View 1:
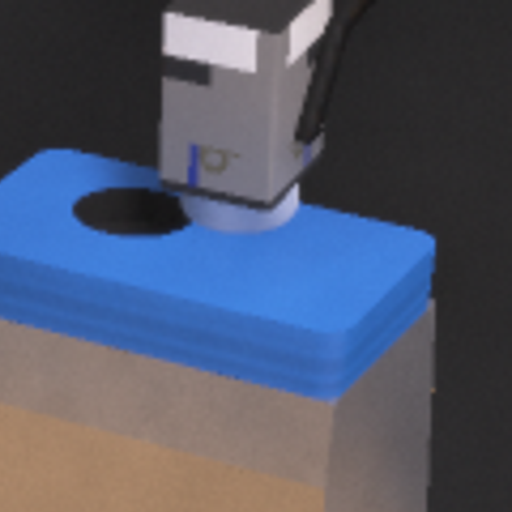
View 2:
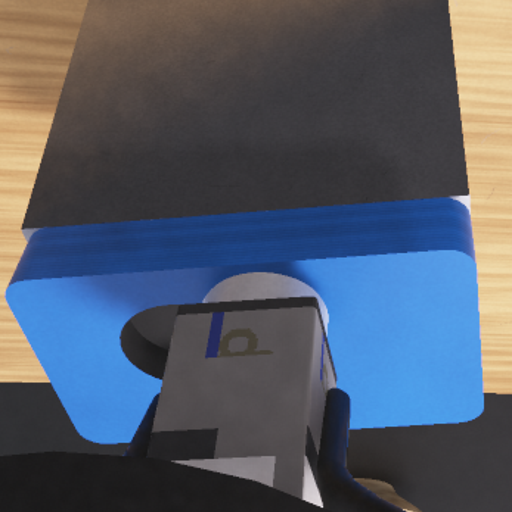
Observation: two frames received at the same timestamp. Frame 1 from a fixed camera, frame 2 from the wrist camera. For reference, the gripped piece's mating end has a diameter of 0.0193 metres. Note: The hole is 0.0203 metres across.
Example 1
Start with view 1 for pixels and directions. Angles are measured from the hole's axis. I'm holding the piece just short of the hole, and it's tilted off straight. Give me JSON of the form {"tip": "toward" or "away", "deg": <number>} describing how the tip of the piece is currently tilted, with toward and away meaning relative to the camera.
{"tip": "away", "deg": 4}
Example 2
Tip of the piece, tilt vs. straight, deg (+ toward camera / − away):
-4°
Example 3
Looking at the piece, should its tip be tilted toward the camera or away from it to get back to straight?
toward
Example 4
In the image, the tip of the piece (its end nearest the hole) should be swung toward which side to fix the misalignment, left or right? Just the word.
left
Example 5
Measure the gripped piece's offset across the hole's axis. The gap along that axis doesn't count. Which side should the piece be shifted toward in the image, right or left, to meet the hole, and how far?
Left, 17 mm
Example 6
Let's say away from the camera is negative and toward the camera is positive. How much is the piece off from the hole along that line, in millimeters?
-2 mm
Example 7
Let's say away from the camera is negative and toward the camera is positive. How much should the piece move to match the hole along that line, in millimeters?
+2 mm
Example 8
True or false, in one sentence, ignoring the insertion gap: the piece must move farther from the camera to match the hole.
False, it must not move farther from the camera.
